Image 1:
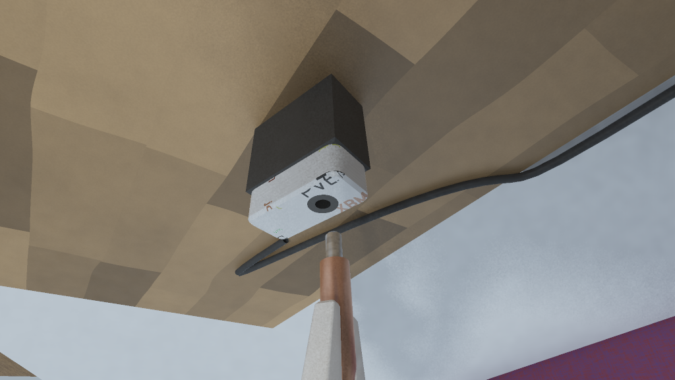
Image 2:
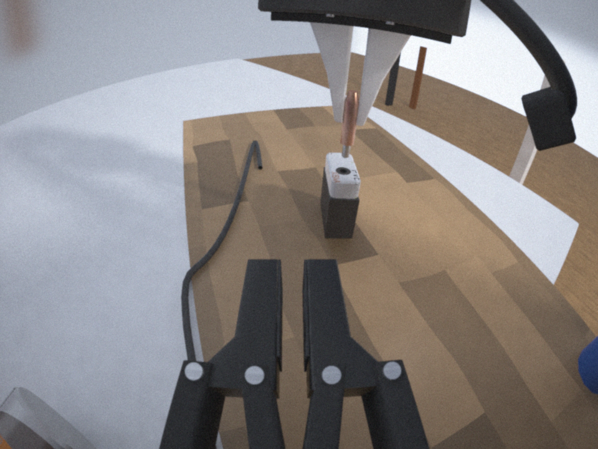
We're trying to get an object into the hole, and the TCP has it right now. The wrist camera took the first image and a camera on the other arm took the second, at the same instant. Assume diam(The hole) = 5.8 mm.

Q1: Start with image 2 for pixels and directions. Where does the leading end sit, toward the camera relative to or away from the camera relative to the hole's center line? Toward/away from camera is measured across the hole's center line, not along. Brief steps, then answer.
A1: Image 2: leading end at x=345, y=156, hole at x=343, y=171
Image 1: leading end at x=333, y=233, hole at x=322, y=204
Let g be the gap along the axis, d the offset away from image 2's camera, and s the offset to the right in image 2
s ≈ 0.0 mm
In image 2 it looks 10.2 mm out along the axis: 0.87 g + 0.49 d = 10.2
In image 1 it looks 3.3 mm across the axis (right is positive): -0.89 d - 0.46 s = 3.3
Solving: g = 13.8 mm, d = -3.7 mm
Answer: toward

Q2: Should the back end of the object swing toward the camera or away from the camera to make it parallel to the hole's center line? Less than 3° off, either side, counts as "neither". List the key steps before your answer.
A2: If it were straight, the object would be seen about 63° from end-on
It's seen about 63° from end-on
Its back end leans 63 - 63 = 0°
Answer: neither

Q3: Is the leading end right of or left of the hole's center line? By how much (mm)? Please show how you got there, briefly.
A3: Leading end at x=345, y=156, hole at x=343, y=171
Gap along the axis ≈ 13.9 mm
Pushed straight in, it lands at x=342, y=173
Its miss has a component of 0.0 px left
Scale that way ≈ 1.35 px/mm
Offset = 0.0 / 1.35 = 0.0 mm
Answer: 0.0 mm
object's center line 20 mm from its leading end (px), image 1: x=335, y=290
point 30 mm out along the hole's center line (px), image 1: x=324, y=280
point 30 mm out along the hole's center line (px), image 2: x=348, y=134
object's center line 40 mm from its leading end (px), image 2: x=351, y=103
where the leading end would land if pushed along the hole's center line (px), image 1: x=332, y=201
